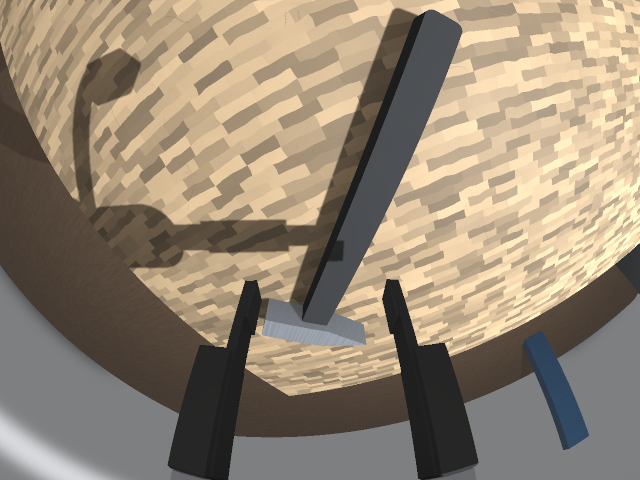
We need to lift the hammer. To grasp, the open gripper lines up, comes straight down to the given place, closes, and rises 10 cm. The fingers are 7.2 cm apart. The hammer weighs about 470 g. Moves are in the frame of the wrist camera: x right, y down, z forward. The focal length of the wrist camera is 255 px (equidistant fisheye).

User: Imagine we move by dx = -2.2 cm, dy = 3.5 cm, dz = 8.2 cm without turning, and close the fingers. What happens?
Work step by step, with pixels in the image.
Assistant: Open fingertips: [258, 309] and [336, 310]
Their height above the table: 0.9 cm
Way in: clear.
The fingers overlap it by 1.7 cm from their tips.
Width at the pads: 6.2 cm
Once gripped, the pads press on it about 15° from head-on.
Weight: about 470 g
Center of mass: [313, 313], 1.7 cm horizontally from the middle of where it's gripped
The pads can hold that.
Answer: It's held firmly, and lifts cleanly.

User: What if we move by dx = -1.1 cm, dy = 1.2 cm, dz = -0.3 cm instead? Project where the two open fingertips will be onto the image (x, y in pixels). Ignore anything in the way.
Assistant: [241, 309] and [365, 310]

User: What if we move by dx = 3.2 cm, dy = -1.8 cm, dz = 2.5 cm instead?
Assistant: [315, 256] and [419, 255]

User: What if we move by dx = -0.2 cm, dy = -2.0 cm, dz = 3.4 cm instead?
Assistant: [268, 252] and [370, 251]

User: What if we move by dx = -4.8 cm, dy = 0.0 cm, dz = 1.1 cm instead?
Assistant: [194, 283] and [301, 286]
